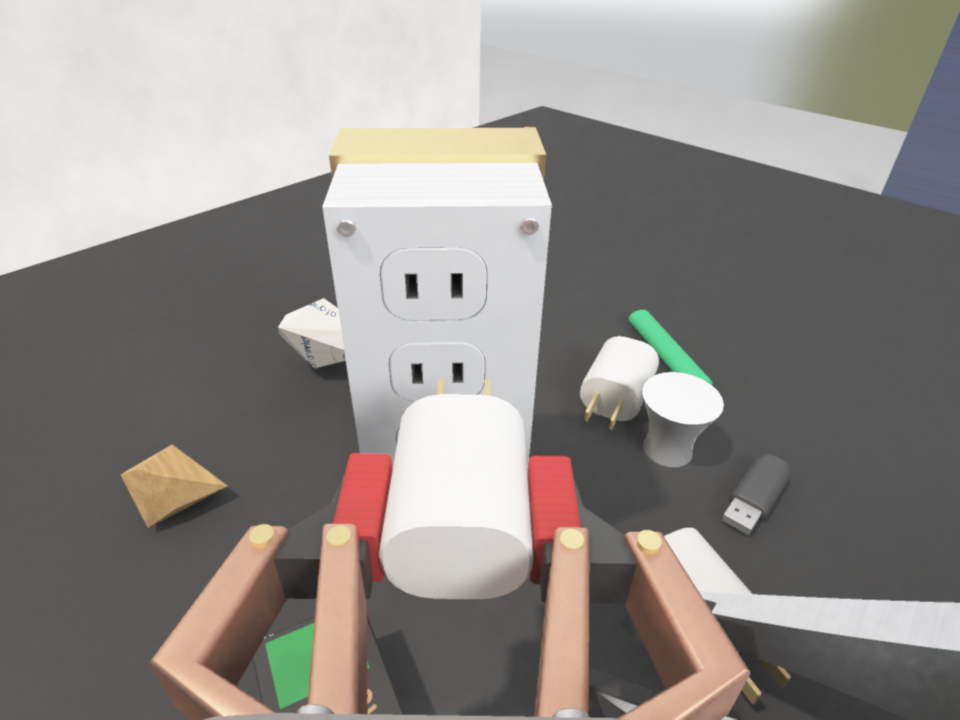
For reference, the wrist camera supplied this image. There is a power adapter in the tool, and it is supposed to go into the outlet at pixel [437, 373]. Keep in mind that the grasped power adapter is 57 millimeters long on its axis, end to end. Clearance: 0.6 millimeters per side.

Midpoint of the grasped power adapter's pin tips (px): (464, 387)
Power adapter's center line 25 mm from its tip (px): (461, 451)
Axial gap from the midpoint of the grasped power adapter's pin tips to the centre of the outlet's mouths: 0.0192 m
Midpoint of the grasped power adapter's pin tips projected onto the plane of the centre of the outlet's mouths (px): (462, 346)
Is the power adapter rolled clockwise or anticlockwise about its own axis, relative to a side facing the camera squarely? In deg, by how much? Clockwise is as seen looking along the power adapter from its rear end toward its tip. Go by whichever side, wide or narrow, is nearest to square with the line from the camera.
2° anticlockwise
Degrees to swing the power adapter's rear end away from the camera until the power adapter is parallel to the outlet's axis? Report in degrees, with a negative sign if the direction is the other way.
1
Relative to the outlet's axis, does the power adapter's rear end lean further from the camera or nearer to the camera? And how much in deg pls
1° nearer
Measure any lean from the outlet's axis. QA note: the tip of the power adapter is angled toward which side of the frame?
Right
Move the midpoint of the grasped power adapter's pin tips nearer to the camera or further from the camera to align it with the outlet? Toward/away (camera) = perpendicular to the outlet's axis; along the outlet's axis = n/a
Further
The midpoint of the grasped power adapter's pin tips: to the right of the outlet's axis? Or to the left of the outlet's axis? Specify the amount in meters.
0.0078 m right
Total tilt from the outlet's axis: 4°
